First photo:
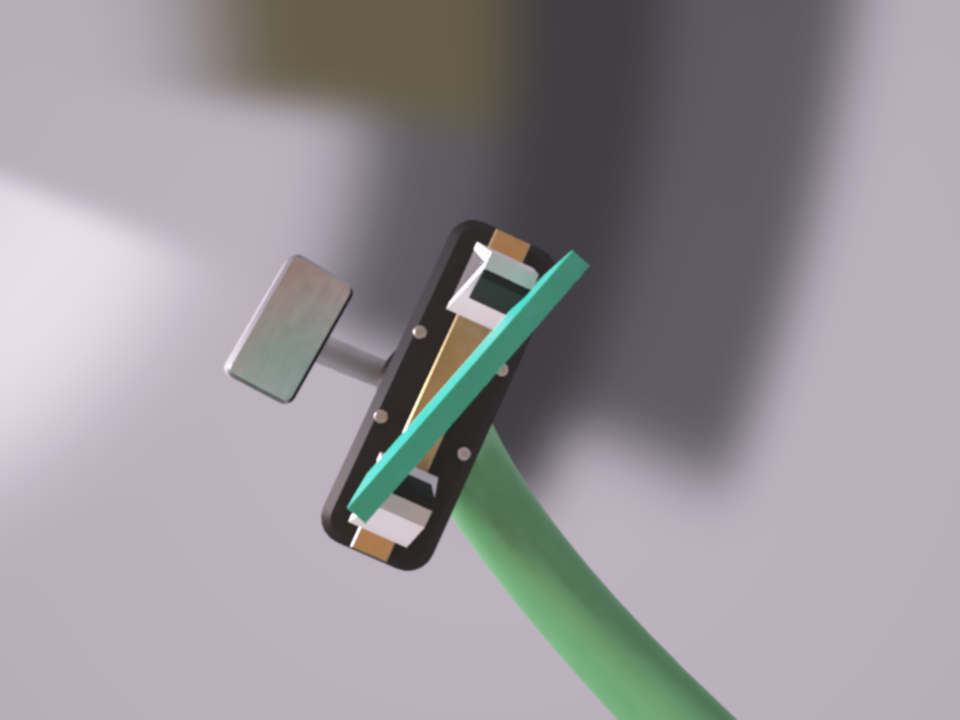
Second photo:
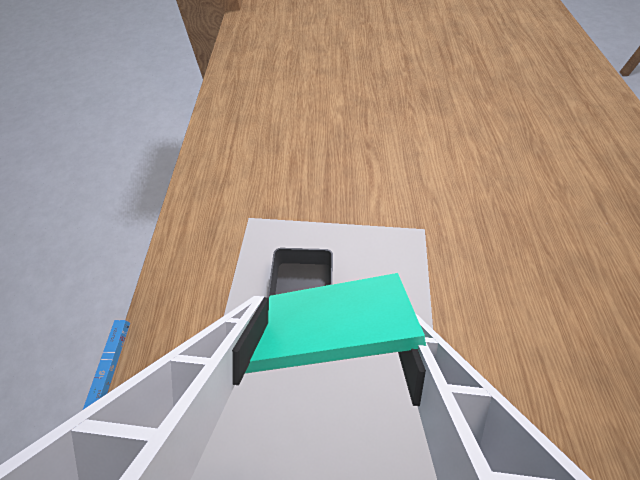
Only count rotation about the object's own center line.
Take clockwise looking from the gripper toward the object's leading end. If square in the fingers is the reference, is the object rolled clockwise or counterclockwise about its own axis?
counterclockwise
